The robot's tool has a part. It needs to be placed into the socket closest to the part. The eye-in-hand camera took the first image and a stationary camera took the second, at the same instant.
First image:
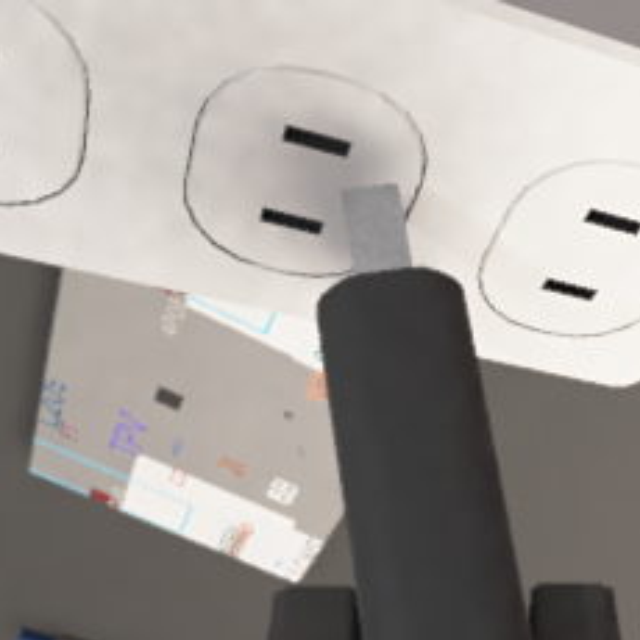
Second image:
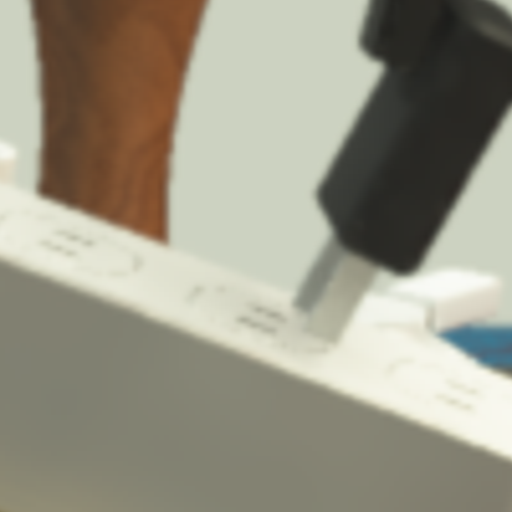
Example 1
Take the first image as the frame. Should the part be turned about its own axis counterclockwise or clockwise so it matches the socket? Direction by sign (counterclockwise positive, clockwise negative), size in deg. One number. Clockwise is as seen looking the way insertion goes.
-20
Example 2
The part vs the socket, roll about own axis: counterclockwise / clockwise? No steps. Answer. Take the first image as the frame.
Counterclockwise
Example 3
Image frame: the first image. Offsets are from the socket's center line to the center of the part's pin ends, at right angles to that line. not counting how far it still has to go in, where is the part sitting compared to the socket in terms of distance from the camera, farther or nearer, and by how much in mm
farther, 3.2 mm
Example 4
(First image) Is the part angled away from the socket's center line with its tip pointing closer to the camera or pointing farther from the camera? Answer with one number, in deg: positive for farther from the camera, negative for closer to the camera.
-2
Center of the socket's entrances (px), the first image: [303, 183]
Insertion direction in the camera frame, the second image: [-0.33, 0.92, 0.24]
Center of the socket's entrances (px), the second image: [262, 319]
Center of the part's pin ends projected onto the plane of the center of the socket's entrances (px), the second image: [308, 338]
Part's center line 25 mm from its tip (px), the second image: [385, 196]
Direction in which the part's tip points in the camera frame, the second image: [-0.46, 0.85, 0.25]
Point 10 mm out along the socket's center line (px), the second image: [282, 264]
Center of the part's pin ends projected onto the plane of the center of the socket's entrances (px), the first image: [374, 210]
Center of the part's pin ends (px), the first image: [373, 227]
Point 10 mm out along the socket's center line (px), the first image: [301, 255]
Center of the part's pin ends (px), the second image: [313, 324]
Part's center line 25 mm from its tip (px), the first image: [406, 417]
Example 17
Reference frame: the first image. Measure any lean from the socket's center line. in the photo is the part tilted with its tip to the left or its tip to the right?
left
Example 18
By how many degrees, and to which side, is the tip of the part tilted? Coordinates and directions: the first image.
9° to the left
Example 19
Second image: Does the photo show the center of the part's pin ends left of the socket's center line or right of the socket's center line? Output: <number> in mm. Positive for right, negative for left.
8.3
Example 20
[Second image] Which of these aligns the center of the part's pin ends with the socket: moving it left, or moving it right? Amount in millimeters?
8.3 mm left
